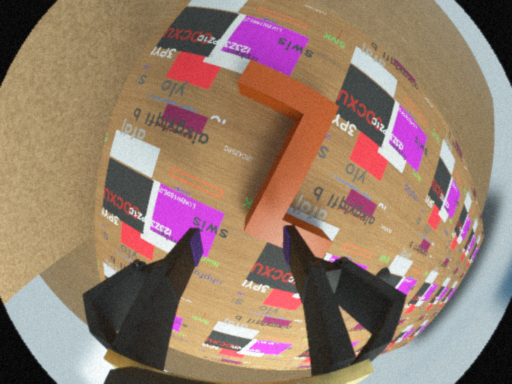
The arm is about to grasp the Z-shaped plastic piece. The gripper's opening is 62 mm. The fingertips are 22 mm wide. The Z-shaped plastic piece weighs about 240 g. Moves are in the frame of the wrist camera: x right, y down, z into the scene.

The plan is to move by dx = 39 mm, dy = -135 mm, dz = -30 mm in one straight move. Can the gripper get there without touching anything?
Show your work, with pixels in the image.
Path of the gripper's tip: (241, 240) to (295, 55)
Height above the table: 69 mm to 69 mm
Nothing is in the way.
Answer: Yes
